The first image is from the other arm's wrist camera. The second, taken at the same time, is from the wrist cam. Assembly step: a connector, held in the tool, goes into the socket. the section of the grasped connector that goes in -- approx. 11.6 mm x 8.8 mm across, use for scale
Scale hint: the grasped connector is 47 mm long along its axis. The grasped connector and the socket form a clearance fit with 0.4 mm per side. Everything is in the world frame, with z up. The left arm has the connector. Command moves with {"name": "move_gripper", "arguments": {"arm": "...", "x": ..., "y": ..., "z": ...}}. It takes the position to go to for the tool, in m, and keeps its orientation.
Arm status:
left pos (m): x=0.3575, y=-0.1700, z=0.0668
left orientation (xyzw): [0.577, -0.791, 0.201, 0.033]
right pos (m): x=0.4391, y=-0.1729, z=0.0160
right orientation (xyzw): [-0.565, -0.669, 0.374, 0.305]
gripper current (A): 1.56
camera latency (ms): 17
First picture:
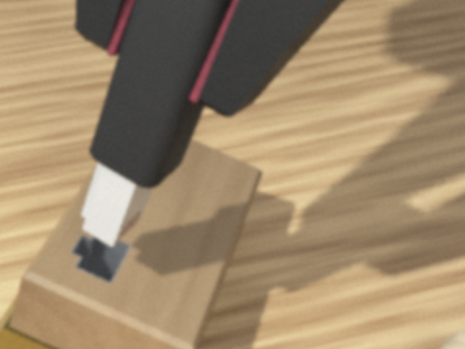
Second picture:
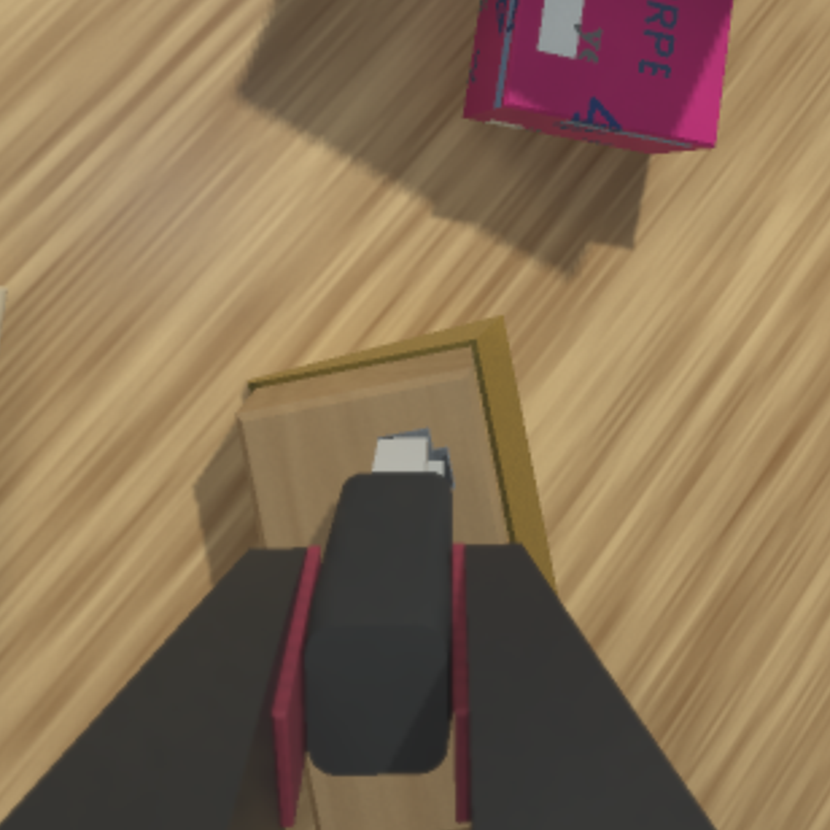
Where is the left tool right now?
x=0.3575, y=-0.1700, z=0.0668
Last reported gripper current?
1.56 A
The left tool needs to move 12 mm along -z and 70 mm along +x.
{"name": "move_gripper", "arguments": {"arm": "left", "x": 0.4275, "y": -0.1700, "z": 0.0548}}
